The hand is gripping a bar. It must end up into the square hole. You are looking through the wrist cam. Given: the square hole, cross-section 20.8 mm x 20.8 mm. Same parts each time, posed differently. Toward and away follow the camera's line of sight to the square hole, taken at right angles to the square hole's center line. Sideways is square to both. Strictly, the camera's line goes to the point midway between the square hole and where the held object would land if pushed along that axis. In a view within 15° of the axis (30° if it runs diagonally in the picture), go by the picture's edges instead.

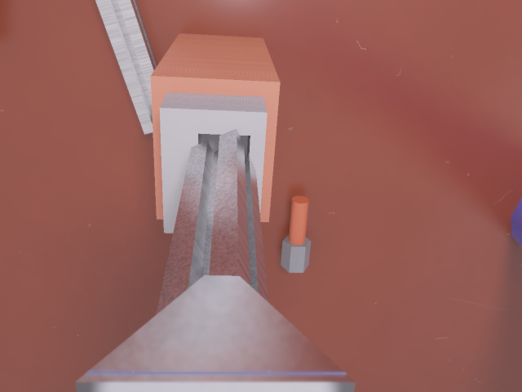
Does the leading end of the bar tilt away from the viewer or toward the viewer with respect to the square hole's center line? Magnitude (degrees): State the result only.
2° toward

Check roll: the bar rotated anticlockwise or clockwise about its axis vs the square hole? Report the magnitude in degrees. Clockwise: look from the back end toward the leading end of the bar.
26° anticlockwise

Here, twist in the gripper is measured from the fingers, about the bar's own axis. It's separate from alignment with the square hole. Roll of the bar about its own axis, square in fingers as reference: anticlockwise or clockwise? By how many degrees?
26° anticlockwise
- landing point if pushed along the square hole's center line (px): [224, 158]

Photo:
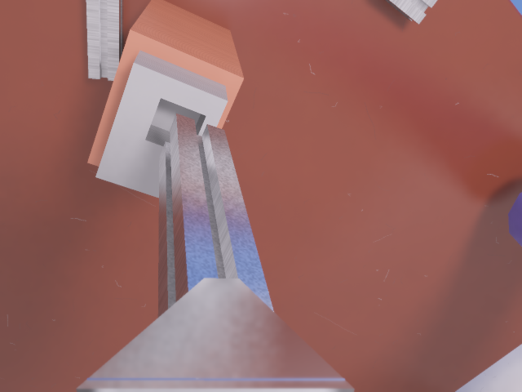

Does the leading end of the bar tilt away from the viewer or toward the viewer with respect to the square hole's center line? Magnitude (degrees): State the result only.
2° toward

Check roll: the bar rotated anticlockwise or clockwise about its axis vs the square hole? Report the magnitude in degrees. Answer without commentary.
0°

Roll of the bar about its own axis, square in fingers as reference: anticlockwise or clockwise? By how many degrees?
20° clockwise
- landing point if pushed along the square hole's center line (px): [192, 123]

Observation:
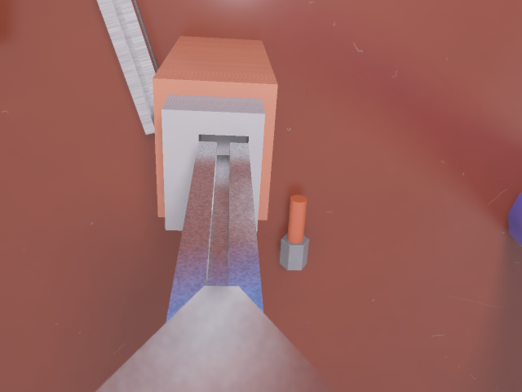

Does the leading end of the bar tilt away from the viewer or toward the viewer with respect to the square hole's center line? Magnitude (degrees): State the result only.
0°

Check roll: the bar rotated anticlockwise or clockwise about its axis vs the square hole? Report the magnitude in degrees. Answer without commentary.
0°

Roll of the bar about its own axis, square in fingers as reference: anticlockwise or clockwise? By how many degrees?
0°
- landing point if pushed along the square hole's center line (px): [223, 158]

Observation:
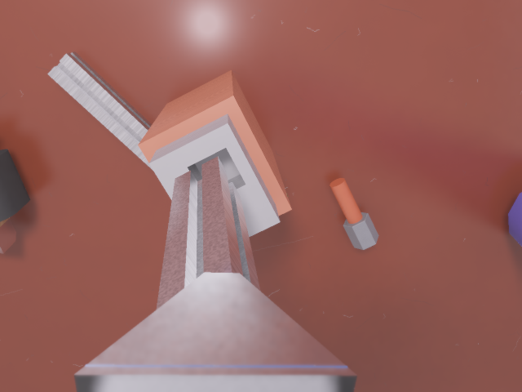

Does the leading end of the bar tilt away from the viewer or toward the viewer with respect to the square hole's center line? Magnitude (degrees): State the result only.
1° toward

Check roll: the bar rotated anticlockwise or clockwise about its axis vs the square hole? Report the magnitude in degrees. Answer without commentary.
0°

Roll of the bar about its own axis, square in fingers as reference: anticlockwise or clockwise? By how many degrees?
29° anticlockwise
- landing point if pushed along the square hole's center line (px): [210, 166]

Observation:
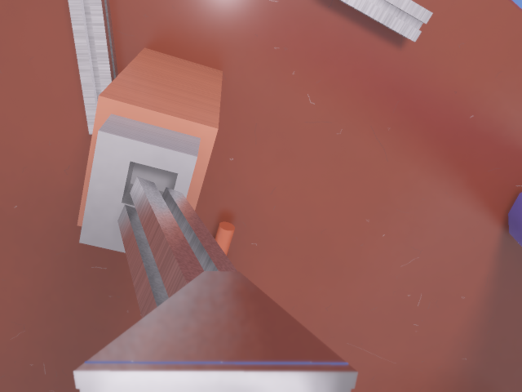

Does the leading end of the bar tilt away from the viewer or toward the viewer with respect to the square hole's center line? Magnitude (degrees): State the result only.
14° away

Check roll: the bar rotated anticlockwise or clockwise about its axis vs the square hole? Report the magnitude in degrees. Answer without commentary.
12° clockwise

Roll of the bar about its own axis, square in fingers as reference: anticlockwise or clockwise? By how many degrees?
27° clockwise
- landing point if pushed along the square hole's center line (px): [155, 190]

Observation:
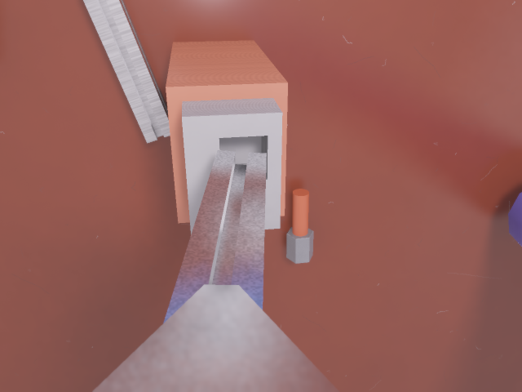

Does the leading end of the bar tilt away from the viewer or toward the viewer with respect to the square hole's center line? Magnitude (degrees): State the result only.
4° away

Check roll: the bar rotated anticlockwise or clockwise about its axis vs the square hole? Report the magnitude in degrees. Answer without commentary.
4° clockwise

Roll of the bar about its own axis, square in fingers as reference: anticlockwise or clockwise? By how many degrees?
0°
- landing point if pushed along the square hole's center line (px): [238, 164]

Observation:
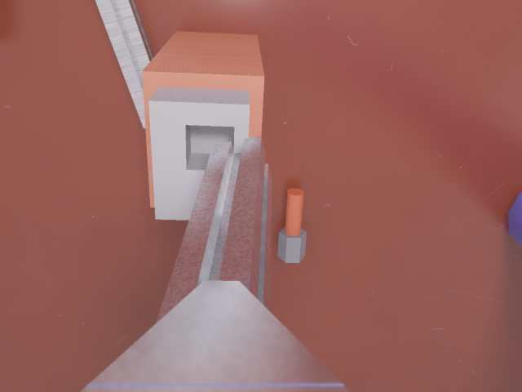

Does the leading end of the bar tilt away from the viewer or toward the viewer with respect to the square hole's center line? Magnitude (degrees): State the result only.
1° toward

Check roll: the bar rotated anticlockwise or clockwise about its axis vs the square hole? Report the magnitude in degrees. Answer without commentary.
16° anticlockwise

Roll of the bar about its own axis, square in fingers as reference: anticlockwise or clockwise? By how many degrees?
16° anticlockwise
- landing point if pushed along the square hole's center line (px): [243, 149]

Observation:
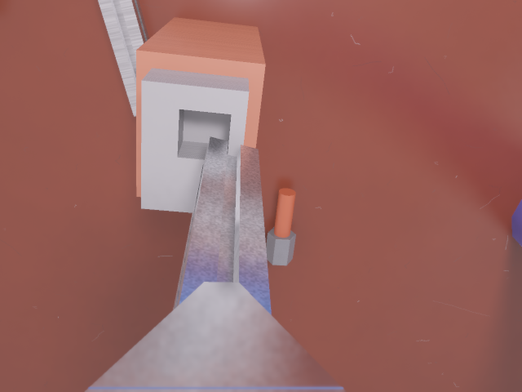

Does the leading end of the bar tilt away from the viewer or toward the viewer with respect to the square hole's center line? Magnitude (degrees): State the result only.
0°

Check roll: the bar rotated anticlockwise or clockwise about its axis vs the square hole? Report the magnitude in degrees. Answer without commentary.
10° clockwise

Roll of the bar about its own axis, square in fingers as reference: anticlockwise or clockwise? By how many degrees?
13° clockwise
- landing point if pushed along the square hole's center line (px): [228, 160]
